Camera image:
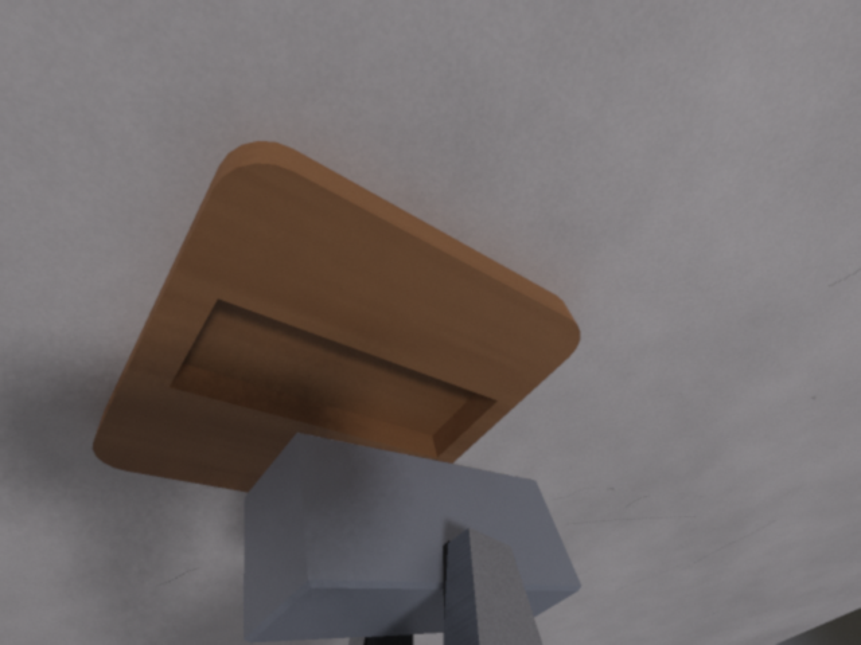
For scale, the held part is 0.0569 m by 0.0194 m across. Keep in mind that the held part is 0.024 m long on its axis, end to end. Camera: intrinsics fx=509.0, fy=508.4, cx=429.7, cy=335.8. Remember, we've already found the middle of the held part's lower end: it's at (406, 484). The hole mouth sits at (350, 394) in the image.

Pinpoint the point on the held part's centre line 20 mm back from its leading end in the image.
(431, 589)
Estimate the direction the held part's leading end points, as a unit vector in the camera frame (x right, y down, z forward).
[-0.24, -0.69, 0.68]
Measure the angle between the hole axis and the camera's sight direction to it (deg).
49°
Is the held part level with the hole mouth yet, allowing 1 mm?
no
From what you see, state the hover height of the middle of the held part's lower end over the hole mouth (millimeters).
13.1 mm
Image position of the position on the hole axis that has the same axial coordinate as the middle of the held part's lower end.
(355, 450)
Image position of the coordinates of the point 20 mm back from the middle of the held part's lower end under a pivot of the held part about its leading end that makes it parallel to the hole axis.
(424, 588)
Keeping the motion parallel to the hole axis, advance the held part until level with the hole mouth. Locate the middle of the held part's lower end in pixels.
(397, 431)
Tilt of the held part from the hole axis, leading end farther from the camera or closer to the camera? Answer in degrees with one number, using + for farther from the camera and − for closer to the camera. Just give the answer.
-2
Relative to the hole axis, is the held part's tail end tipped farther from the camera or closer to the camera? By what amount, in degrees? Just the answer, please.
farther, 2°
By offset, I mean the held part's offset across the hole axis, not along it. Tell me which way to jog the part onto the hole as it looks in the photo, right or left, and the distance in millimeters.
Left, 8.4 millimeters
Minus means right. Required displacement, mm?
8.4 mm
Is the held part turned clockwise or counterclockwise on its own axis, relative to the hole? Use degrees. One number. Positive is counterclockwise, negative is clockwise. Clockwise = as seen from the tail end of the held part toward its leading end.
-1
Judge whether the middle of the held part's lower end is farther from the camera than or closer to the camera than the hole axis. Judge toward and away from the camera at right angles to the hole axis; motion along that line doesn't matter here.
farther
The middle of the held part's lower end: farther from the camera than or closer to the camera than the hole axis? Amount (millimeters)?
farther, 14.1 mm
